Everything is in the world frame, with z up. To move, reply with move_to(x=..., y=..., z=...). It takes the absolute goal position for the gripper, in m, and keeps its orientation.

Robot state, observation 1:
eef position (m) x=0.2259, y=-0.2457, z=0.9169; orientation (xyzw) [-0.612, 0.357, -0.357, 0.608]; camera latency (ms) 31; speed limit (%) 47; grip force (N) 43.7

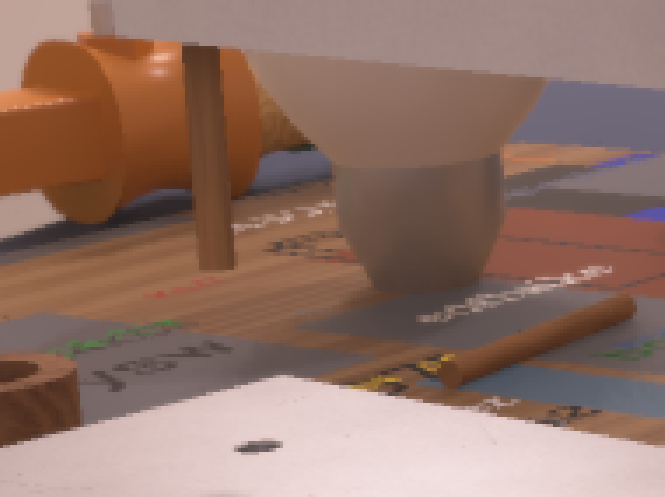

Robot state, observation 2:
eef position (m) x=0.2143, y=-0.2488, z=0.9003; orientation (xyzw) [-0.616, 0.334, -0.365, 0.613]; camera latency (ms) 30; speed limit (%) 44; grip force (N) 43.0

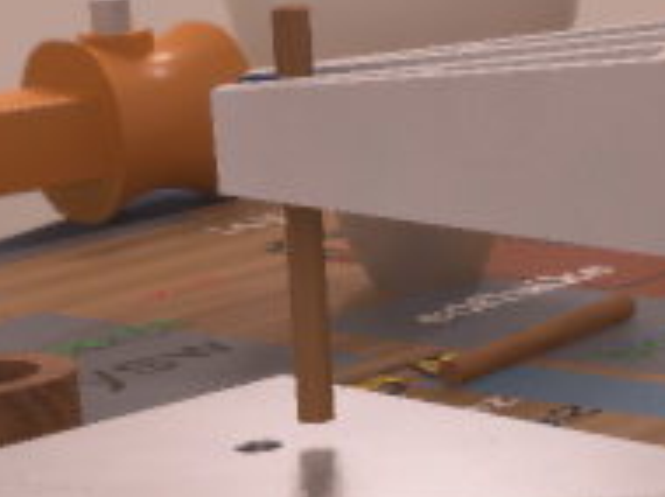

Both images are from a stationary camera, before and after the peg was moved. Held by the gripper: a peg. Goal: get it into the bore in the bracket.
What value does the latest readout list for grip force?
43.0 N
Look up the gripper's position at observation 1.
x=0.2259, y=-0.2457, z=0.9169
